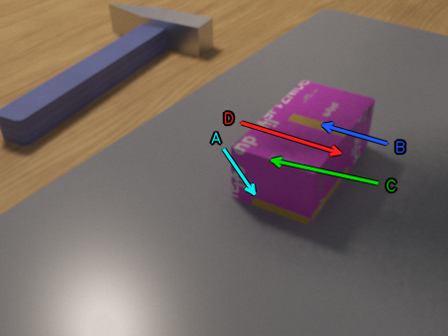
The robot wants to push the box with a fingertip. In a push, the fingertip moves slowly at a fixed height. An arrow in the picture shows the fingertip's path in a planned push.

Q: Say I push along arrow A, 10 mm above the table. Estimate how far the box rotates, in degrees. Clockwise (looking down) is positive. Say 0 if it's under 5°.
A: -32
